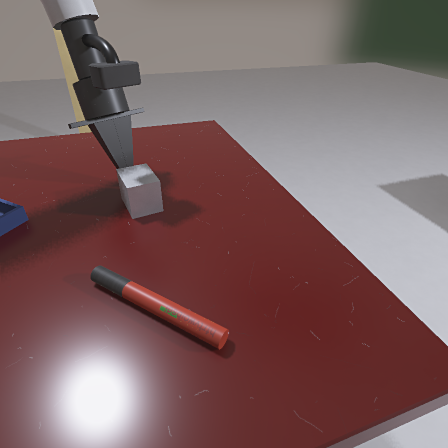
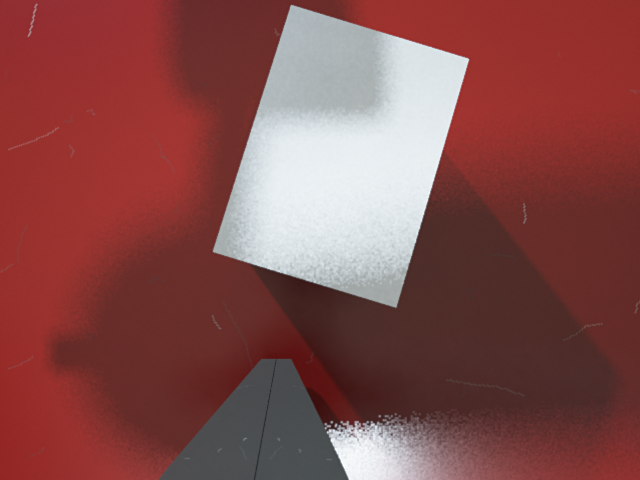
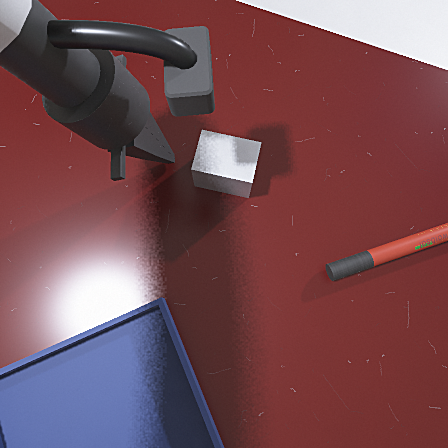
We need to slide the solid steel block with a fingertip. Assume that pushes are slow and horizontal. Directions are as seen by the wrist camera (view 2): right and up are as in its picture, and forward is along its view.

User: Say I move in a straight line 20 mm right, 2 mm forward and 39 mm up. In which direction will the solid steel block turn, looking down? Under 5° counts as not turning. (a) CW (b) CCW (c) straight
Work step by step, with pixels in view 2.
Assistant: The push goes from (276, 367) to (345, 232).
In view 2, it goes mostly up.
The center of mass is at (337, 173). Projected to the push's height, it's at (334, 185).
The push's line passes right of the center of mass.
Pushing up, right of the center of mass, turns it counterclockwise.
Answer: b
